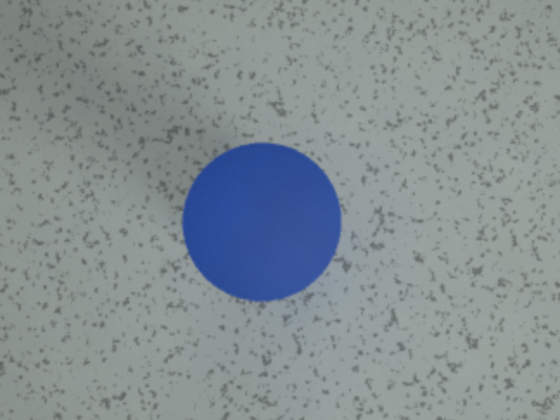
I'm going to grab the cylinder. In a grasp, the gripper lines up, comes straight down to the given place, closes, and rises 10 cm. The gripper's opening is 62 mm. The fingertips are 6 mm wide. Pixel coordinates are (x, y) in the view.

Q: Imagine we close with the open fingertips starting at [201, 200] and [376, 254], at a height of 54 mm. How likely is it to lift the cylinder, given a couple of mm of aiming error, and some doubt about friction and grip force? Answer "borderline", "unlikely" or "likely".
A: likely
